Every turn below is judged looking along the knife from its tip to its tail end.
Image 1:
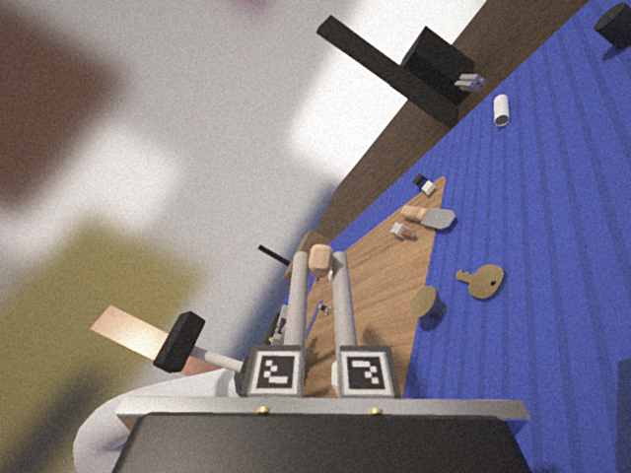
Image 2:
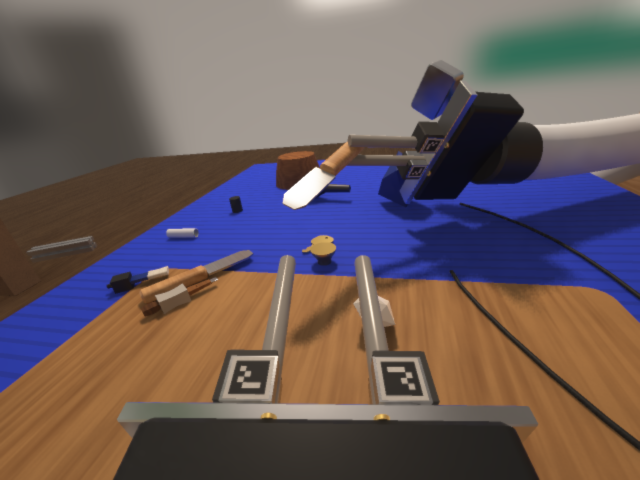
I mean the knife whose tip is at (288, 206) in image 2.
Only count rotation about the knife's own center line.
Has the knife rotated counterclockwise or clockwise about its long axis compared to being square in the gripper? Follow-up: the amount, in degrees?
Counterclockwise, 8 degrees
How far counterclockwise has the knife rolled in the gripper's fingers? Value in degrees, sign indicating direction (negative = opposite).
8
